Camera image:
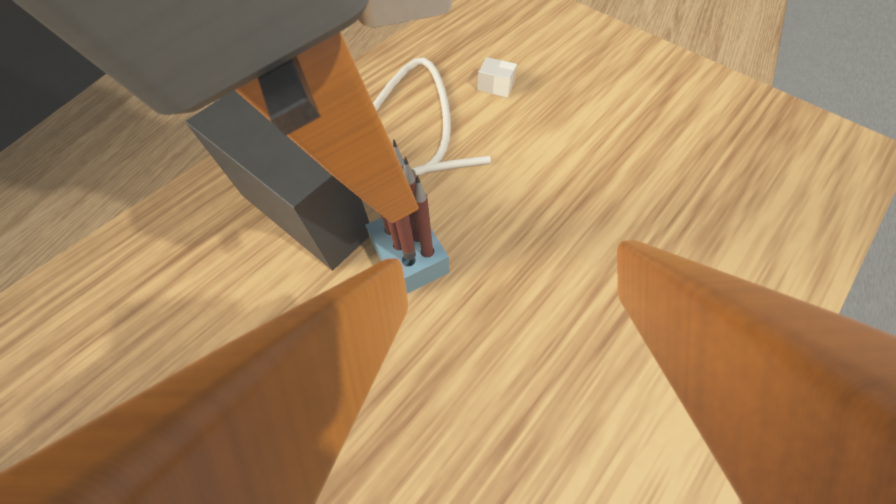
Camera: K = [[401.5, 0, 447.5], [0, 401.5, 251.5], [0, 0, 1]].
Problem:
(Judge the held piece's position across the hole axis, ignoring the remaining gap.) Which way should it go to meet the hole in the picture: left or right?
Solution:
Left
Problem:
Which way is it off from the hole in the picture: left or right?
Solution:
Right
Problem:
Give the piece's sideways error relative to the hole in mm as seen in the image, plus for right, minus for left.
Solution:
+1.5 mm
